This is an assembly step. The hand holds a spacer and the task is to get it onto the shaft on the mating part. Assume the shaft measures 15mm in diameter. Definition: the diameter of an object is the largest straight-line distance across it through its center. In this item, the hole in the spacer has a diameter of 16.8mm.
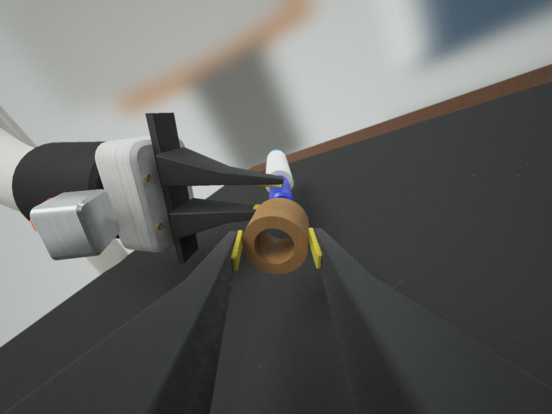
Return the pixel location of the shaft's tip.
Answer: (281, 204)
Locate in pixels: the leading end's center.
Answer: (280, 223)
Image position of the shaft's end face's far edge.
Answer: (282, 213)
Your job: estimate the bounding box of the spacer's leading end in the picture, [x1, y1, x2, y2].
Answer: [253, 197, 308, 247]
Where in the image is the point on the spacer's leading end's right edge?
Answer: (308, 223)
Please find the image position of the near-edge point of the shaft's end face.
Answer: (280, 195)
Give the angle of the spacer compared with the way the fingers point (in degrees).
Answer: 10
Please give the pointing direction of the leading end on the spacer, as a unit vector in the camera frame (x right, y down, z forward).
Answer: [0.17, -0.38, 0.91]
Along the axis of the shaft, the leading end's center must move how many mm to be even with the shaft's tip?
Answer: 29 mm
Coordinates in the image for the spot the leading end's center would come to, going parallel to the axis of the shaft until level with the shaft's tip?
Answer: (278, 202)
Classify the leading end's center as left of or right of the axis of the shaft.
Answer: left
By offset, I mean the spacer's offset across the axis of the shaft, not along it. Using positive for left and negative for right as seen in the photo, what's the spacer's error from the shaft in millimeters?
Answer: +2 mm
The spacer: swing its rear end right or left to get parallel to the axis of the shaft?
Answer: right
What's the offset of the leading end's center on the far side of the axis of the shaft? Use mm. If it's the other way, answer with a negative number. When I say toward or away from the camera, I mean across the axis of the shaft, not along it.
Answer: -1
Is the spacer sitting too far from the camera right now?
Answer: No
